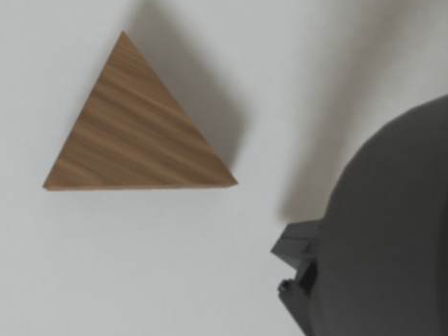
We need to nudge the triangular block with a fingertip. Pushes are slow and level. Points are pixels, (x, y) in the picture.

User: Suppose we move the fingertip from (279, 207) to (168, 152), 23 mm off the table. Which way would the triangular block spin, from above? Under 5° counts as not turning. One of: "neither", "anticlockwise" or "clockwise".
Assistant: neither
